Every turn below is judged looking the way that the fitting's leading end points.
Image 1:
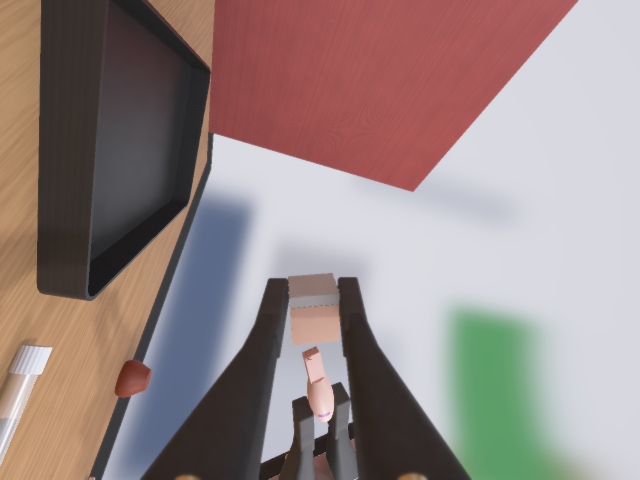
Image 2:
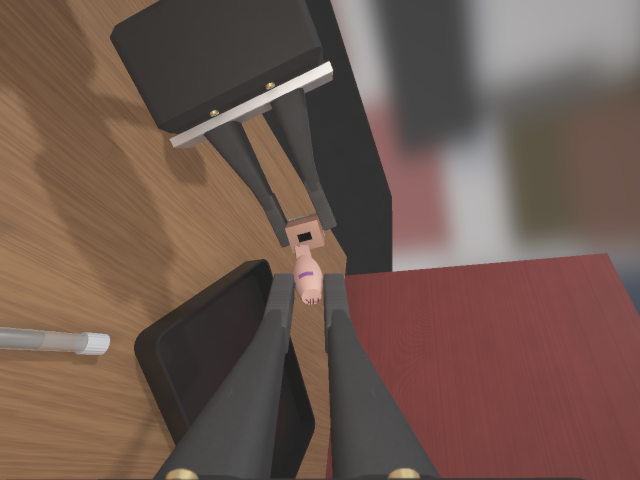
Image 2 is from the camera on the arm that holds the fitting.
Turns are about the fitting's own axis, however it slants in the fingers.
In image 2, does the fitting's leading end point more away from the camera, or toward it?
Away
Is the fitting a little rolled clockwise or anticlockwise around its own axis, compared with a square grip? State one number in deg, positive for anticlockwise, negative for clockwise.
0
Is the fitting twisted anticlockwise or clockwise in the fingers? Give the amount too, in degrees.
0°
